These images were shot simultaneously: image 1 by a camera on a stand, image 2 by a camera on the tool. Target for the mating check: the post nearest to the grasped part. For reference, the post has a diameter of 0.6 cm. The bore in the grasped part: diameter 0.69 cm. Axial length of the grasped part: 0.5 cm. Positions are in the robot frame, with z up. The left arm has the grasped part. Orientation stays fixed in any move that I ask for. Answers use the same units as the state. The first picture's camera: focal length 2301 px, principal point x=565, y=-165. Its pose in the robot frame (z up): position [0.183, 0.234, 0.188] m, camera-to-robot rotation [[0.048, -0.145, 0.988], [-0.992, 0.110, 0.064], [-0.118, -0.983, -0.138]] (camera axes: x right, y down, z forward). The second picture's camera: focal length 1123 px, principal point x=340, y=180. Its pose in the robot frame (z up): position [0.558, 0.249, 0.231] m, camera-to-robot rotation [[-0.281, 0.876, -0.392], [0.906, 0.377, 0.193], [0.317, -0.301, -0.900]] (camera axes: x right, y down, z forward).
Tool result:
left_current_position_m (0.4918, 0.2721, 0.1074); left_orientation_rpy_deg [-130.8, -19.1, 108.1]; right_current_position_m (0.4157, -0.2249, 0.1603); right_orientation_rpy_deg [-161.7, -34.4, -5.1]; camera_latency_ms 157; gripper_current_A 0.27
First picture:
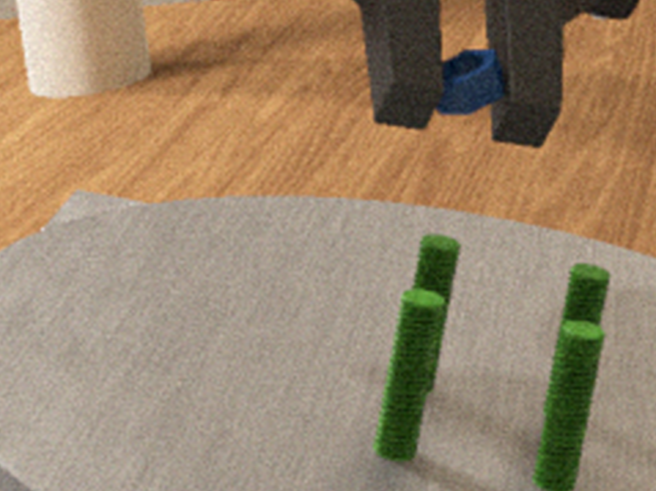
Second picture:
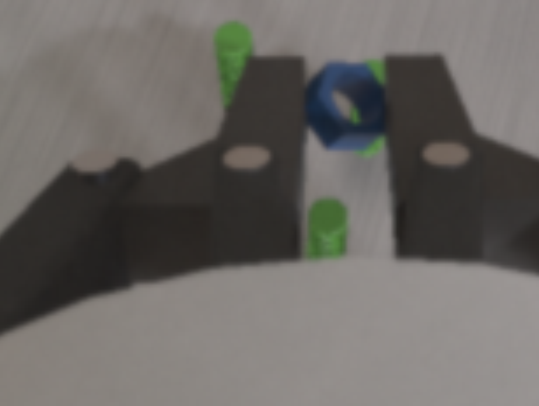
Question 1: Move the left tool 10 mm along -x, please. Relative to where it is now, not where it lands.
(-0.0100, 0.0000, 0.0000)

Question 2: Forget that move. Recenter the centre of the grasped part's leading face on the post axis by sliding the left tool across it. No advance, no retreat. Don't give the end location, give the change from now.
(0.0040, 0.0008, 0.0003)

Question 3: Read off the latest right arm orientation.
[-161.7, -34.4, -5.1]
